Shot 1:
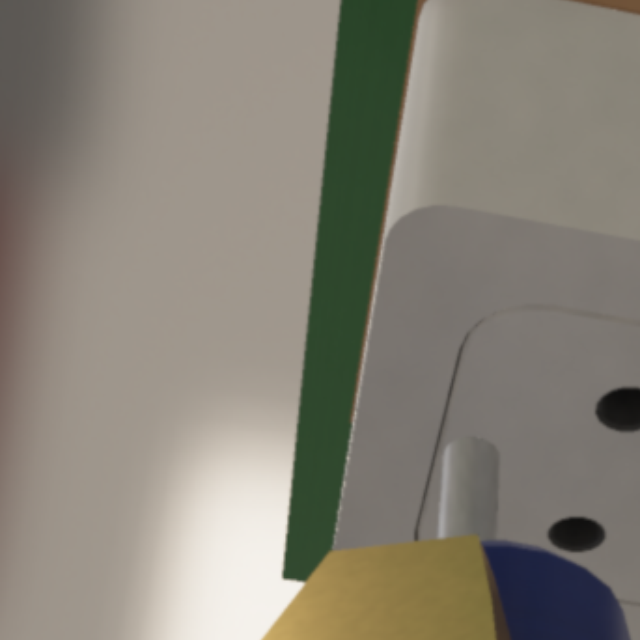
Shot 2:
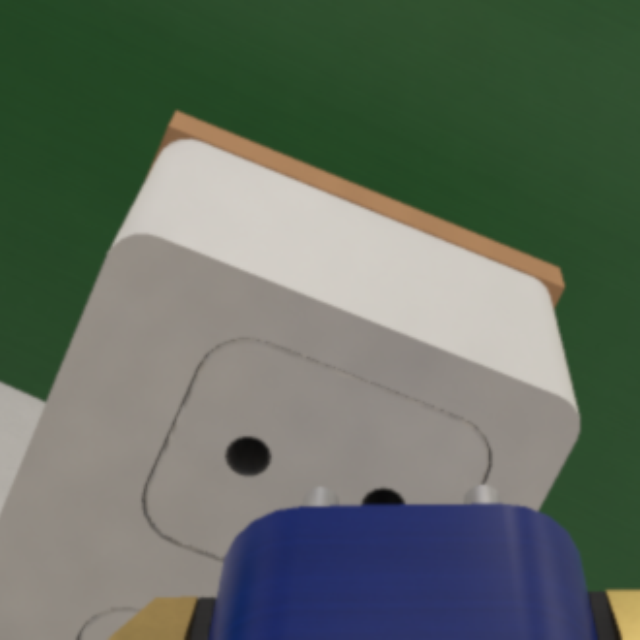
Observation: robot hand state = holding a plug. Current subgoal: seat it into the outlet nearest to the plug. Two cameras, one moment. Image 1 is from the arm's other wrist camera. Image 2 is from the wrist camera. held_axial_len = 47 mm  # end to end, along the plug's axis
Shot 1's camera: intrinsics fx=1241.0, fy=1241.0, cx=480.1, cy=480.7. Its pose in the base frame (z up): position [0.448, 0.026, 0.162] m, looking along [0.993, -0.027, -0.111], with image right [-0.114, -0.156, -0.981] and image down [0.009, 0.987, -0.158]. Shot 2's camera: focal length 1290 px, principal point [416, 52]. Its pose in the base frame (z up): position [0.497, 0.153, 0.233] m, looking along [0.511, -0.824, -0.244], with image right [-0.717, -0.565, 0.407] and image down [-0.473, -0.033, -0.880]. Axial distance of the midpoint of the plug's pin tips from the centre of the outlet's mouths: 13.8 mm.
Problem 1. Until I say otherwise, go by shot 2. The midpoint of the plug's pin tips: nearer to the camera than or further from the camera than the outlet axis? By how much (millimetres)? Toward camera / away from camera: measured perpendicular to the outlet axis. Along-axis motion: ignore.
7.6 mm nearer
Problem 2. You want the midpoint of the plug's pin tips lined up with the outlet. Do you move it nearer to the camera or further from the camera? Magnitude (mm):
7.6 mm further
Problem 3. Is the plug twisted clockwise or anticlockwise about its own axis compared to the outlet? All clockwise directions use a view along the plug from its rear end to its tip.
anticlockwise
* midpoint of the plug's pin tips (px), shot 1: [499, 526]
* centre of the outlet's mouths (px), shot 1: [600, 476]
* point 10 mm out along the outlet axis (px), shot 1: [602, 559]
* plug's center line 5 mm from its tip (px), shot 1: [497, 574]
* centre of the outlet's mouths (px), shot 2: [316, 482]
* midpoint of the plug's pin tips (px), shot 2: [401, 499]
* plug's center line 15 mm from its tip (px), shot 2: [402, 585]
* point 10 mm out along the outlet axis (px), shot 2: [311, 530]
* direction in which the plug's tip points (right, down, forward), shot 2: [-0.02, -0.28, 0.96]
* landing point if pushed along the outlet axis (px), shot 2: [401, 434]
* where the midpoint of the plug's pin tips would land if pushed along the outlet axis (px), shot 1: [505, 406]
